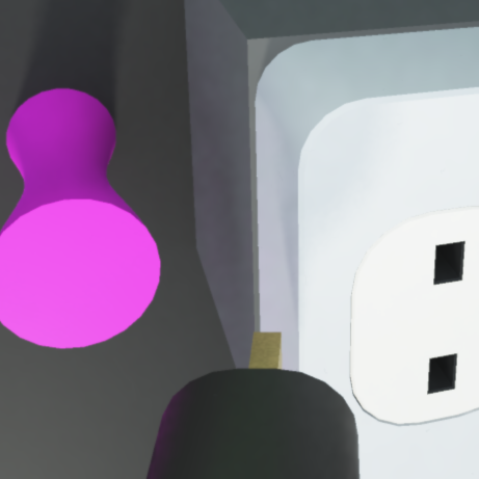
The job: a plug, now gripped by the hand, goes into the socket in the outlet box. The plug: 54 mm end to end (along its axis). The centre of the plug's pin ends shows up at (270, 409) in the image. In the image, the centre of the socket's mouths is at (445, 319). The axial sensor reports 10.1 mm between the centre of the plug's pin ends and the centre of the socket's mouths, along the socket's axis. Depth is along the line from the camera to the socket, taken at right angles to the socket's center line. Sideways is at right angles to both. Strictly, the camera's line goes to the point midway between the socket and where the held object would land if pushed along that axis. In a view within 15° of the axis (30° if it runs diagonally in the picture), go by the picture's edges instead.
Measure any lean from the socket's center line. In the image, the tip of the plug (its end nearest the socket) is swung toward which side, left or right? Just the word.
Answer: right

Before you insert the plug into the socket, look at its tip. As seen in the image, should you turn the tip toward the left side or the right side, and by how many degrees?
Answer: The left side, 15 degrees

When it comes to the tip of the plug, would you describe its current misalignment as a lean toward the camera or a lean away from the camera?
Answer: Away

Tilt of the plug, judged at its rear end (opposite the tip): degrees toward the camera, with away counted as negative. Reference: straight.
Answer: 7°
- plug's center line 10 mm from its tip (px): (265, 456)
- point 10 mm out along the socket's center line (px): (470, 354)
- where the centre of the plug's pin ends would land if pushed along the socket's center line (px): (255, 369)
